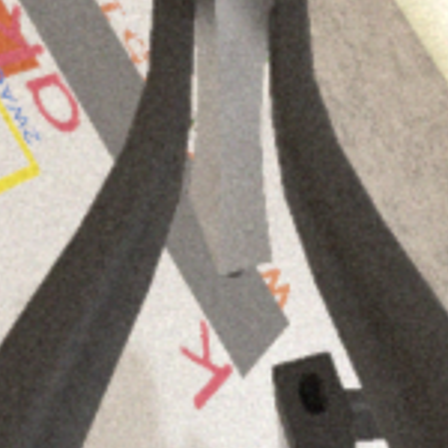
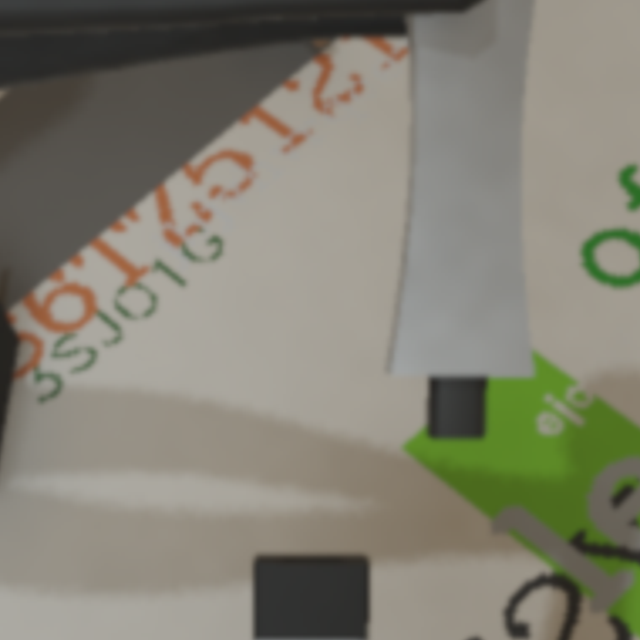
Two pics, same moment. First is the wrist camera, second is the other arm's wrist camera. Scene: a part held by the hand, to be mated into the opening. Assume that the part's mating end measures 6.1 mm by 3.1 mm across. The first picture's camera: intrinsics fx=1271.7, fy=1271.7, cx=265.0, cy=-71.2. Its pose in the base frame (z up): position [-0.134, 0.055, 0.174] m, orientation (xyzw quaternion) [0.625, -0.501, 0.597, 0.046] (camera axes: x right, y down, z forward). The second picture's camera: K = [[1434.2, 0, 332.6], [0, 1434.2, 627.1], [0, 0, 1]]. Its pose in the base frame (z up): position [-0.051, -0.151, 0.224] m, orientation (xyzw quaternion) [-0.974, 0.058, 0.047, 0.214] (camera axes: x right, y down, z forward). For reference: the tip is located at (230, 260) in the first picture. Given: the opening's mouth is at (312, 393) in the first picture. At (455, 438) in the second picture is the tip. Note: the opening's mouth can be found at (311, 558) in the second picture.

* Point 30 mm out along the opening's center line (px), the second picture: (314, 243)
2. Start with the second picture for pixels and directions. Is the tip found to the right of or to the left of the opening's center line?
Right
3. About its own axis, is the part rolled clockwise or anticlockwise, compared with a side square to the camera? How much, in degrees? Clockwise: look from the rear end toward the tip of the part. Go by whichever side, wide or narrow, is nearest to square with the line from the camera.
9 degrees anticlockwise
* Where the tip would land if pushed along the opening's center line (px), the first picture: (237, 316)
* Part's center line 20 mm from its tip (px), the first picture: (228, 151)
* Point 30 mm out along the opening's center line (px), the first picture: (300, 238)
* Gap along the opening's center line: 11.7 mm
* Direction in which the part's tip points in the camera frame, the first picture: [-0.01, 0.82, 0.57]
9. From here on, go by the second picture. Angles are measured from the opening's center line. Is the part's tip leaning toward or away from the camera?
It's leaning away from the camera.
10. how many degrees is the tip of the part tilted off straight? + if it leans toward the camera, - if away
-4°
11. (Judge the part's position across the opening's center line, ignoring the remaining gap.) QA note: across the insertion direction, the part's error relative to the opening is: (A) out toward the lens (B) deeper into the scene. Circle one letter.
B
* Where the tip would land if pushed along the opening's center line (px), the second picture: (452, 553)
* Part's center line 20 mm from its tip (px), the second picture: (462, 233)
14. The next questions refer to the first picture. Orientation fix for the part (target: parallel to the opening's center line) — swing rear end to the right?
No
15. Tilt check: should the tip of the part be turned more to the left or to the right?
right
